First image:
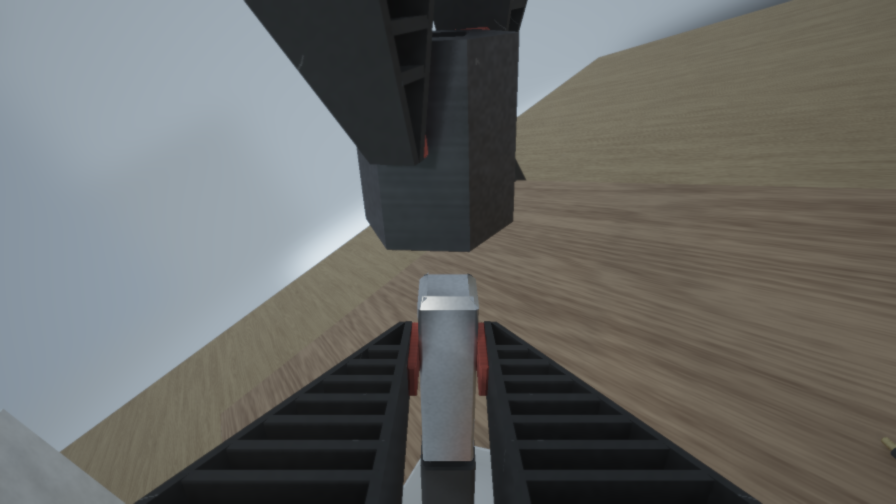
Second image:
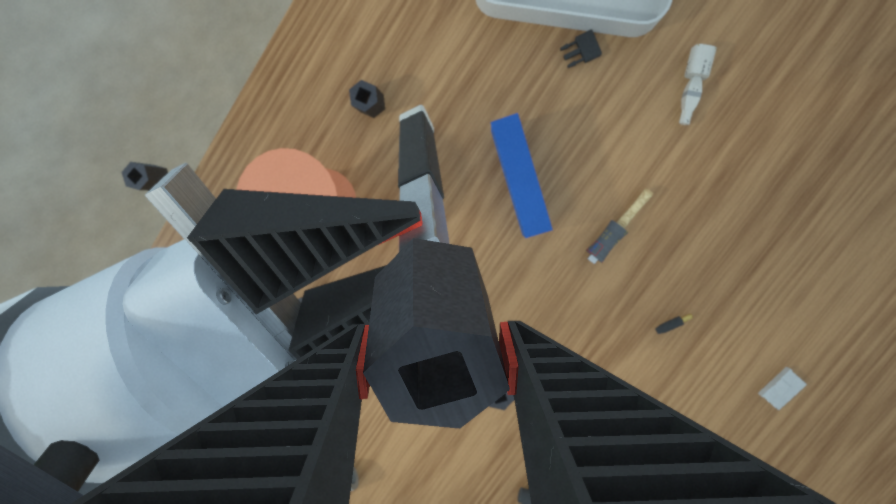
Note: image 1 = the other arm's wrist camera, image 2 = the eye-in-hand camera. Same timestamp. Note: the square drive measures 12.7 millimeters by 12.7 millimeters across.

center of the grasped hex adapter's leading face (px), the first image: (438, 221)
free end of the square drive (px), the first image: (447, 285)
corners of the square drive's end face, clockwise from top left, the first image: (424, 272), (471, 272), (473, 298), (422, 298)
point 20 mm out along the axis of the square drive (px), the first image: (447, 197)
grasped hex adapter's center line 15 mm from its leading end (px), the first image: (434, 148)
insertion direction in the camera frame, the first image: [0.00, 0.88, 0.47]
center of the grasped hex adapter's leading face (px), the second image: (432, 284)
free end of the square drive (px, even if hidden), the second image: (426, 264)
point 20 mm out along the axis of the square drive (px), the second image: (429, 307)
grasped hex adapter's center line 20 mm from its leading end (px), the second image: (435, 334)
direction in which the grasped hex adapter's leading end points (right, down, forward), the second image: [-0.06, -0.50, 0.86]
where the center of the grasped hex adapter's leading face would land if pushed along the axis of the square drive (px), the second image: (429, 256)
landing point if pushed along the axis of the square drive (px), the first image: (438, 279)
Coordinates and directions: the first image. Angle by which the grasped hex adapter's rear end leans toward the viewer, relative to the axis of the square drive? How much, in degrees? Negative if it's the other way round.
0
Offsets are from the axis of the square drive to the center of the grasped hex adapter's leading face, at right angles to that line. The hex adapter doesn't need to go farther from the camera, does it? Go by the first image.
No, it doesn't.
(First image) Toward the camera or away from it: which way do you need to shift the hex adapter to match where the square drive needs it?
Toward
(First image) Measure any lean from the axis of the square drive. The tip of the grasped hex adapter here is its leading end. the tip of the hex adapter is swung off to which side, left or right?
right
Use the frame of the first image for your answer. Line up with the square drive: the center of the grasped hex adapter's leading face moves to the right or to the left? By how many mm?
2.0 mm right
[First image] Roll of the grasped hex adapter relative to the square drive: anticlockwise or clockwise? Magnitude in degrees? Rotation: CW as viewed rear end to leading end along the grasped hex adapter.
7° clockwise
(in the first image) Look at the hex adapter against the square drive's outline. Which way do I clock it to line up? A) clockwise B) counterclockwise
B
